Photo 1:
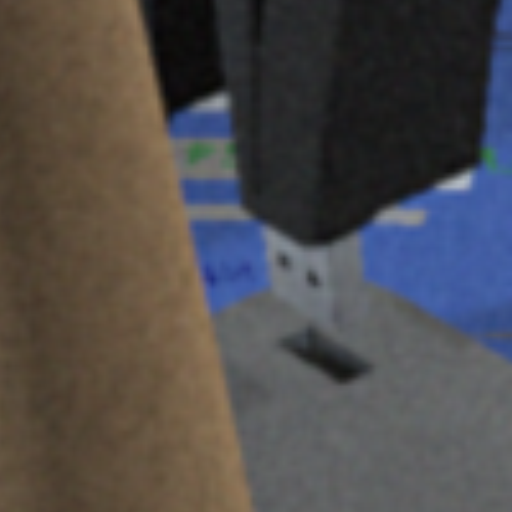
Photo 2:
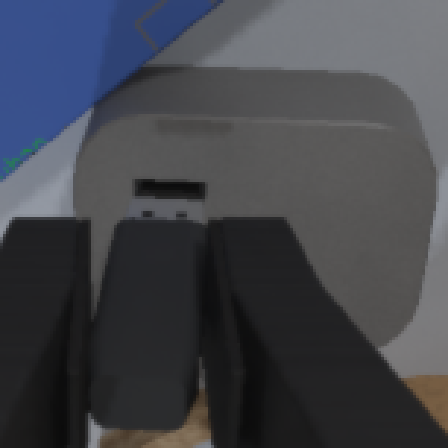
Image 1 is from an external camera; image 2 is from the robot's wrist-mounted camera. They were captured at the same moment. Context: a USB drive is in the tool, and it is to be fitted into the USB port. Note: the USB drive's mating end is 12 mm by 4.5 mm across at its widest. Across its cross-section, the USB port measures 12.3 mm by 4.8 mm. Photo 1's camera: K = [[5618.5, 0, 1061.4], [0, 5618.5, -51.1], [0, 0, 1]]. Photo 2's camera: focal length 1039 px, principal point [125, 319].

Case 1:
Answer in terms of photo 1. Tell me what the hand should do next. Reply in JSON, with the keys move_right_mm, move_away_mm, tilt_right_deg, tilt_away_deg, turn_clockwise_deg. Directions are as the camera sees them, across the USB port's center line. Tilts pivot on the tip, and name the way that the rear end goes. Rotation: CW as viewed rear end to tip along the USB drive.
{"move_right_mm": 0.0, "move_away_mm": 0.0, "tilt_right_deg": 0, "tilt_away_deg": 0, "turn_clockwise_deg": 0}
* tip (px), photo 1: [320, 305]
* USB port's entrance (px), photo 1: [325, 355]
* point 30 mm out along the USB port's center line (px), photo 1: [299, 122]
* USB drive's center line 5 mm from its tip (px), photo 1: [315, 267]
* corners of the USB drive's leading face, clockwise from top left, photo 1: [270, 293], [303, 276], [370, 318], [337, 335]
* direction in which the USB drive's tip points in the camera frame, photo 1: [0.03, 0.87, 0.50]
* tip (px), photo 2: [166, 210]
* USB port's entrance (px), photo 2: [169, 192]
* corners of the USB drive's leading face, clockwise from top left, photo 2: [130, 196], [204, 199], [203, 224], [130, 221]
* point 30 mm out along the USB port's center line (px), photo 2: [155, 285]
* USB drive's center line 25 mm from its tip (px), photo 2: [154, 290]
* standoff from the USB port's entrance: 7 mm
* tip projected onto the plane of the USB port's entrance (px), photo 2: [169, 192]
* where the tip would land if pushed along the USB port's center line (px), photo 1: [325, 355]
